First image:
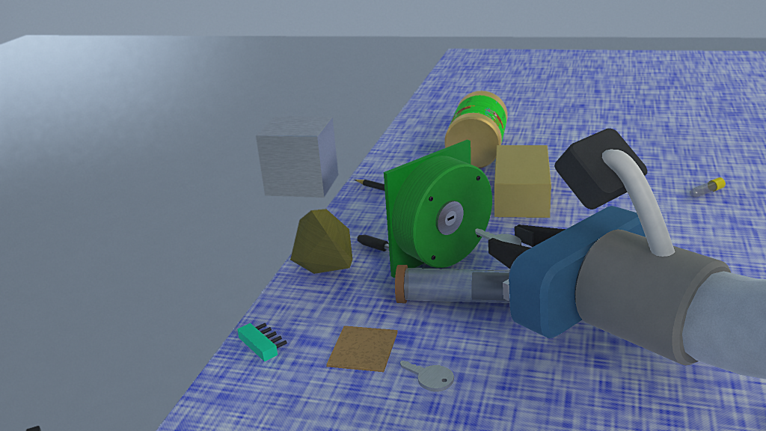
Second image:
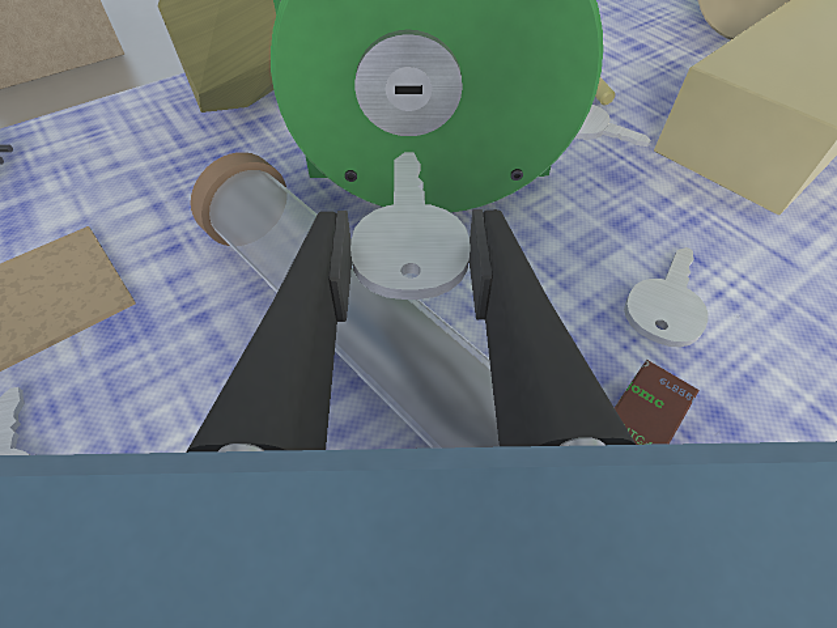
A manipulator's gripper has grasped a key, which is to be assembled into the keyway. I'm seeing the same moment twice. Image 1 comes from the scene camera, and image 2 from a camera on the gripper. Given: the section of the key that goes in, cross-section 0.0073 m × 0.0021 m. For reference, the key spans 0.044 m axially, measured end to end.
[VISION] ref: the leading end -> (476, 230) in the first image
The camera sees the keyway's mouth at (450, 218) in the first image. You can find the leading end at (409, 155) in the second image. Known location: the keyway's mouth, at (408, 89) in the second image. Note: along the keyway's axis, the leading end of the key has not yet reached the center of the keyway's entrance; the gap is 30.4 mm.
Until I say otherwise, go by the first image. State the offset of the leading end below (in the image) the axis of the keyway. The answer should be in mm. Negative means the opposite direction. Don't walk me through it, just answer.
0

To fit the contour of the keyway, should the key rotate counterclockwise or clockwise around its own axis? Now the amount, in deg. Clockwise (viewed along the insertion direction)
0°
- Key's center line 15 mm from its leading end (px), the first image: (489, 236)
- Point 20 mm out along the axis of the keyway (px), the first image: (467, 225)
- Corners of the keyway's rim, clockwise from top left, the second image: (394, 85), (422, 85), (422, 93), (395, 94)
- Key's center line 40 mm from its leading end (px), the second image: (410, 278)
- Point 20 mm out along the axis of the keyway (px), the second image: (409, 131)
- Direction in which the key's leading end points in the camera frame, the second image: [-0.02, -0.80, 0.60]
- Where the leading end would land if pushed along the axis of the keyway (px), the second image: (408, 89)
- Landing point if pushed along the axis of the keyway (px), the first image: (450, 218)
